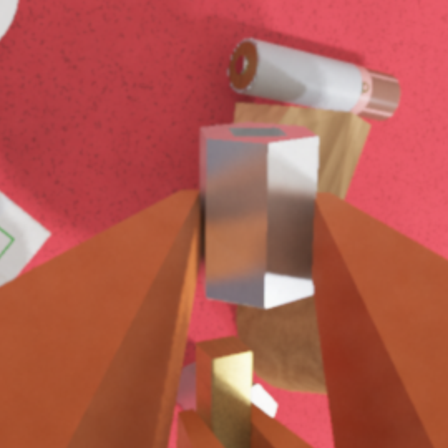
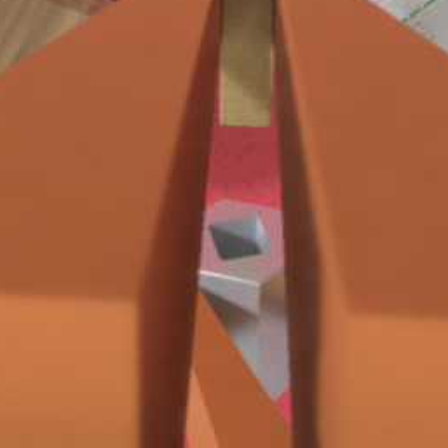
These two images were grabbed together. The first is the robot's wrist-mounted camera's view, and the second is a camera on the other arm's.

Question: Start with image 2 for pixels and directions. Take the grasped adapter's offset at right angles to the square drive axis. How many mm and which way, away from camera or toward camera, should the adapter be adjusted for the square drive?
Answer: 13 mm away from the camera.
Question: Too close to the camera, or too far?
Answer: Too close.
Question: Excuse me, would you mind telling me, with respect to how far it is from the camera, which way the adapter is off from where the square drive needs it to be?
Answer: Too near the camera
